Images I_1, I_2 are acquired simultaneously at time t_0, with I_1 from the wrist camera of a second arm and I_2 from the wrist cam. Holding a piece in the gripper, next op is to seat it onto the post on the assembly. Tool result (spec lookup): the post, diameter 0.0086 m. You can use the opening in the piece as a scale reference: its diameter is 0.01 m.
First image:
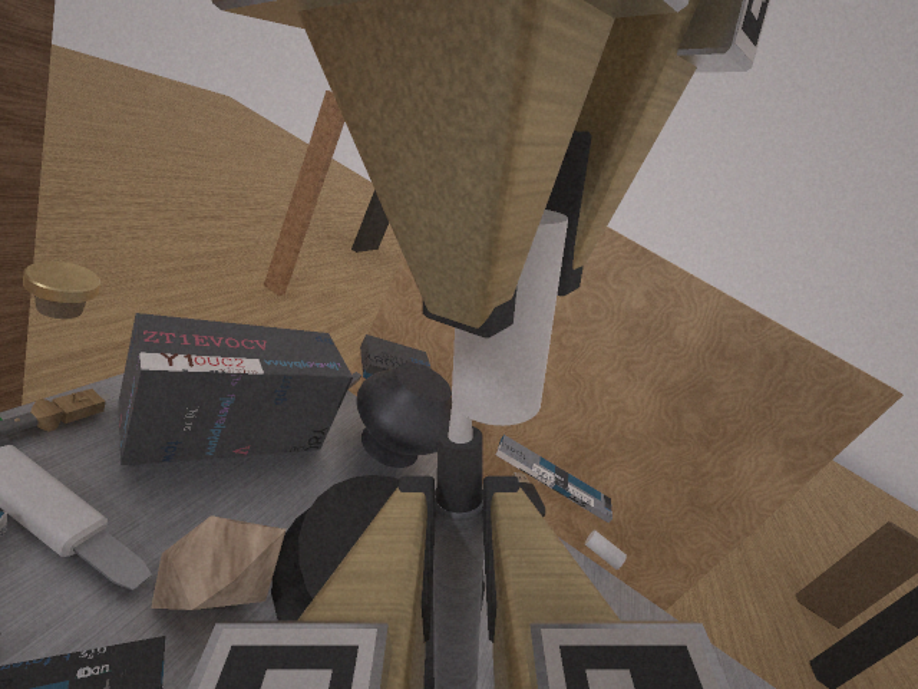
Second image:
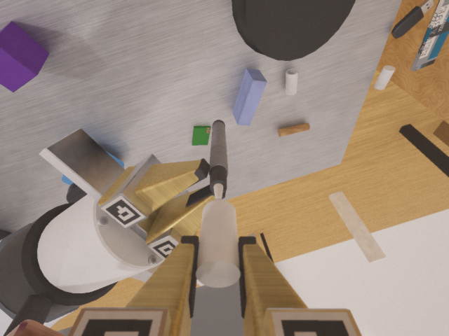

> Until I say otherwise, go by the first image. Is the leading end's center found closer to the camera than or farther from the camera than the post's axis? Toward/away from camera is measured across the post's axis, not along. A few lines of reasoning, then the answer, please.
The first image: leading end at (495, 400), post at (461, 391)
The second image: leading end at (219, 212), post at (218, 199)
Let g be the gap along the axis, d the offset away from the first image's camera, and s the offset to the right in the first image
s ≈ 5.6 mm
In the first image it looks -1.3 mm out along the axis: 0.87 g + 0.49 d - 0.02 s = -1.3
In the second image it looks 0.4 mm across the axis (right is positive): 0.83 d + 0.55 s = 0.4
Solving: g = 0.5 mm, d = -3.2 mm
Answer: Closer
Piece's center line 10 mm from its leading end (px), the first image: (501, 343)
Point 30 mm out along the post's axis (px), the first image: (465, 202)
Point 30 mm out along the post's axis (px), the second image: (218, 260)
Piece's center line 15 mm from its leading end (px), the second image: (218, 240)
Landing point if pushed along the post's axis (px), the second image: (219, 211)
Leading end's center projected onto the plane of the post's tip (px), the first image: (495, 403)
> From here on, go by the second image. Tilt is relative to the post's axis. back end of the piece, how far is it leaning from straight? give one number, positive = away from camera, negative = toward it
+3°
